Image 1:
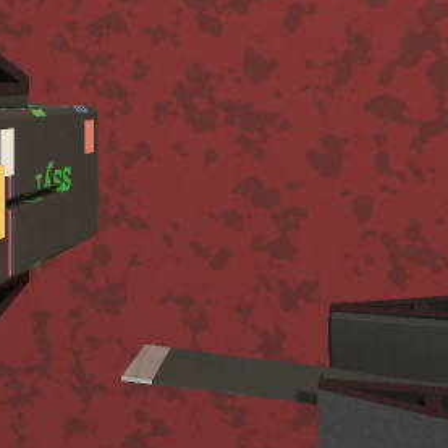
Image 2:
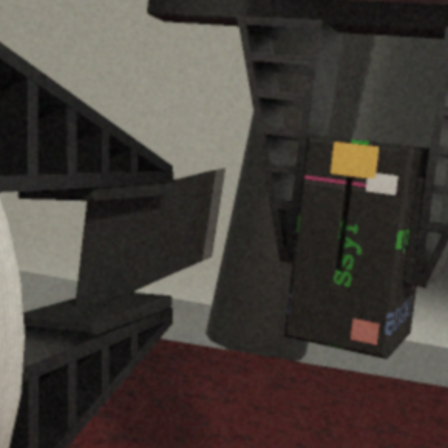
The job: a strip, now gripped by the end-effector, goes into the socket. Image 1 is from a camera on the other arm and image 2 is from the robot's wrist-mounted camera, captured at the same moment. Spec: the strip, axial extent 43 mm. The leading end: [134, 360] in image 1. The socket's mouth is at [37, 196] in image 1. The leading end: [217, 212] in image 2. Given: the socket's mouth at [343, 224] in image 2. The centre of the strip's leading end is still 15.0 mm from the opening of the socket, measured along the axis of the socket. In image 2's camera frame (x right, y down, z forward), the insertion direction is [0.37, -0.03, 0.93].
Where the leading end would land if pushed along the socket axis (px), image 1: [36, 350]

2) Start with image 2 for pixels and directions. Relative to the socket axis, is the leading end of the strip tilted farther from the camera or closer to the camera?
Closer

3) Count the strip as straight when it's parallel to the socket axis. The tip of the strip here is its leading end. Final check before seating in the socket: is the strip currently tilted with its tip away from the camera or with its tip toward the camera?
It is tilted with its tip 6° toward the camera.
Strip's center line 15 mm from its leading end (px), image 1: [240, 374]

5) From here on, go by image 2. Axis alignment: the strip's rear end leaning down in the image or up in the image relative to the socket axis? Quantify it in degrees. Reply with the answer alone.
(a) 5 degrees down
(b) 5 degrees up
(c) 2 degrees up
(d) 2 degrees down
a

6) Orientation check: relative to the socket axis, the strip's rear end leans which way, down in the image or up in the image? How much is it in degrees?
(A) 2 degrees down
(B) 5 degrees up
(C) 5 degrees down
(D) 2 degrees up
C
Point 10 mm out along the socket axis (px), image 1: [101, 199]

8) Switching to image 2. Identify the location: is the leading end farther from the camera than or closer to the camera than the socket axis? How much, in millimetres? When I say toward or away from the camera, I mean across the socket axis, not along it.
21.3 mm farther
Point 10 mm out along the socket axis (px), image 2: [329, 228]

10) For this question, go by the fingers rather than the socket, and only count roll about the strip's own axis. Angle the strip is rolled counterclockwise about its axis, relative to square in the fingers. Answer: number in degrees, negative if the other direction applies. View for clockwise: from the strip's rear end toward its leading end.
-13
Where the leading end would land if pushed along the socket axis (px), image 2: [246, 208]

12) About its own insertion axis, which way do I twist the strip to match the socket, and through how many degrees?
Counterclockwise, through 6 degrees.

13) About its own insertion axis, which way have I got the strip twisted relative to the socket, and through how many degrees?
Clockwise, through 6 degrees.
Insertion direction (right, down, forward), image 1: [-0.96, 0.00, 0.29]
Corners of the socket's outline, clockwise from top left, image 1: [6, 200], [63, 183], [63, 192], [6, 211]

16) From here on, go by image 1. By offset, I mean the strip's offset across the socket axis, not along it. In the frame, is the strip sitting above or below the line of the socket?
Below

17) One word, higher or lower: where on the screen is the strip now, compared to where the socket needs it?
lower
